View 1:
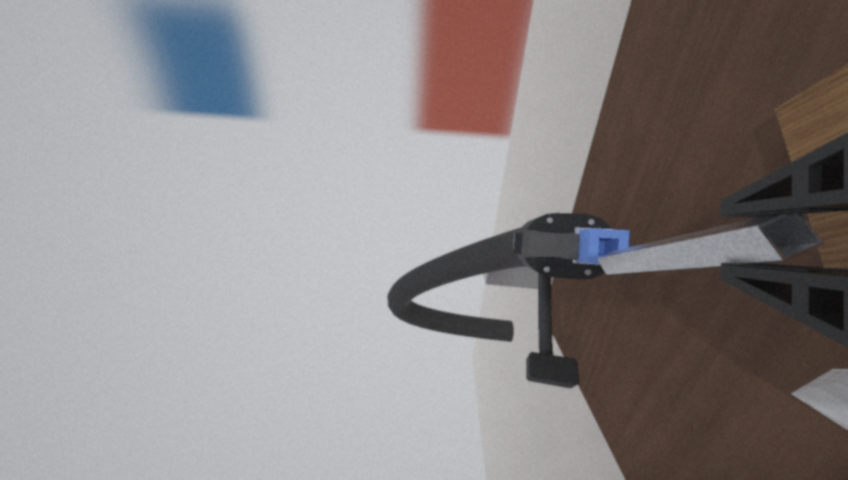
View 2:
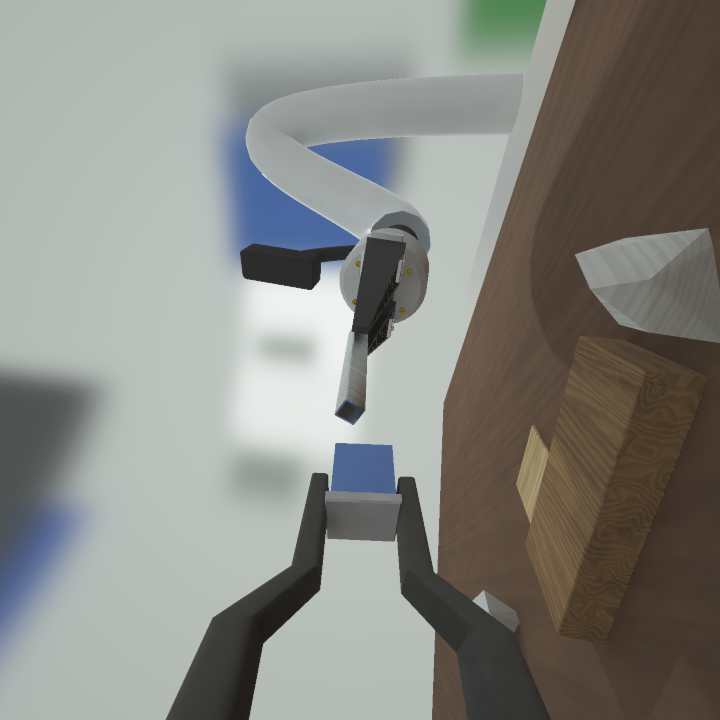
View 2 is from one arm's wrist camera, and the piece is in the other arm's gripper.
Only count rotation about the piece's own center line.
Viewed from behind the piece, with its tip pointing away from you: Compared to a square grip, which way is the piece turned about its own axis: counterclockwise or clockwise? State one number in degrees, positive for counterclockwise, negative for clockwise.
27
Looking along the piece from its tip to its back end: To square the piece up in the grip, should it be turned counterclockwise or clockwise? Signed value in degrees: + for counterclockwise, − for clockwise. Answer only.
27
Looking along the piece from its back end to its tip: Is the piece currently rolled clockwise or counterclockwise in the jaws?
counterclockwise
